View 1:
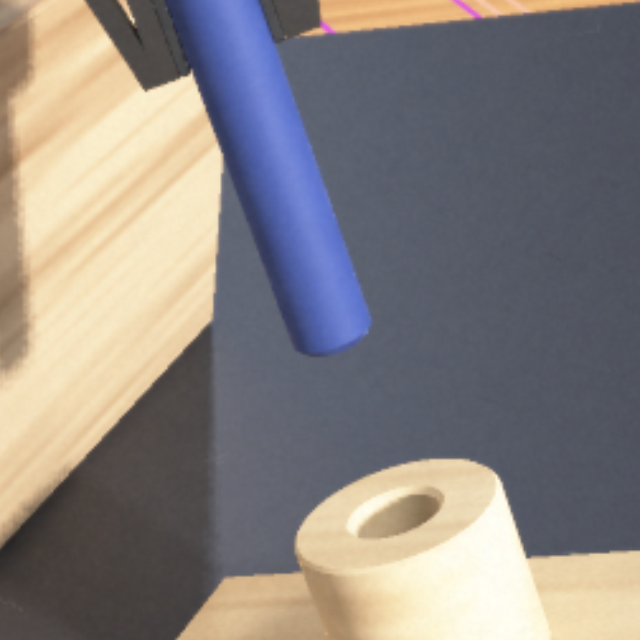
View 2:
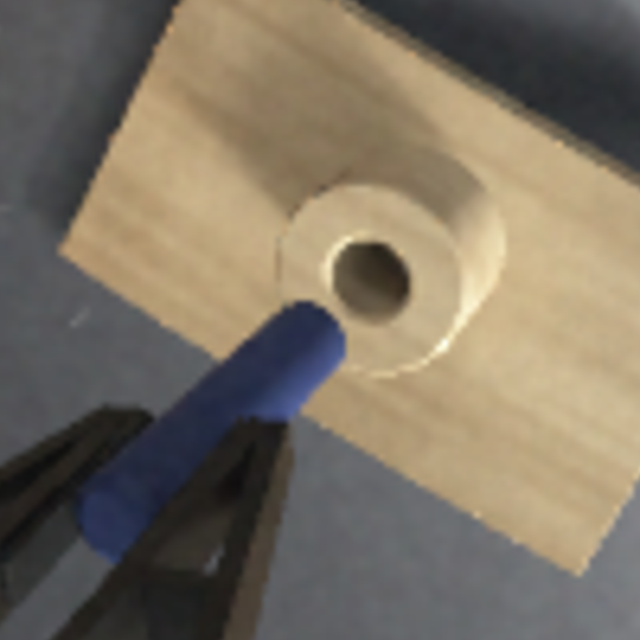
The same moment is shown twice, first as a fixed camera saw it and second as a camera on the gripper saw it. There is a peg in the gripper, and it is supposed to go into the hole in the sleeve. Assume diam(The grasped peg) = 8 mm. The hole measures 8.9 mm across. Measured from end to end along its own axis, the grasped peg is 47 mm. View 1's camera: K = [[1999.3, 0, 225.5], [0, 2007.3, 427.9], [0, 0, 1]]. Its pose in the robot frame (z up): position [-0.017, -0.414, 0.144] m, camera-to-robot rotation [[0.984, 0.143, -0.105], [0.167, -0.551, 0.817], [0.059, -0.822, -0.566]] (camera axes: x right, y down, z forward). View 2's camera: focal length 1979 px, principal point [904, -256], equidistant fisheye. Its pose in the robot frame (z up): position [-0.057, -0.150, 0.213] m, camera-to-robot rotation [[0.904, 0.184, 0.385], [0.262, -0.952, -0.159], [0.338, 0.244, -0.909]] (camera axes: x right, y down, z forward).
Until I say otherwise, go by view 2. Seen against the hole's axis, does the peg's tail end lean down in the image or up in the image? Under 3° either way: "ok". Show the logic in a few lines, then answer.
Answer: Tip at [311, 336]
30 mm back along its center line: [198, 445]
If it were straight, that would be at [199, 445]
The difference has a component of 0.1 px down in the image
At about 10.88 px/mm, that's 0.1 / 10.88 = 0.0 mm
Its tail end leans asin(0.0 / 30) = 0° that way
Final answer: ok
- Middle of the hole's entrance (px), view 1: [395, 511]
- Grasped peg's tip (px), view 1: [335, 342]
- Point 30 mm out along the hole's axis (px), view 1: [299, 242]
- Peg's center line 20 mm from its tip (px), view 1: [267, 152]
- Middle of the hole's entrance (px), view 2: [368, 280]
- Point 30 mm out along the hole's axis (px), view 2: [274, 371]
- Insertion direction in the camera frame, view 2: [0.04, -0.03, 1.00]
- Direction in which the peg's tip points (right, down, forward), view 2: [0.04, -0.03, 1.00]
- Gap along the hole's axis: 19.2 mm
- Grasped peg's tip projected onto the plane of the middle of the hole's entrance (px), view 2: [368, 280]
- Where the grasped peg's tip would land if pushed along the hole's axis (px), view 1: [395, 512]
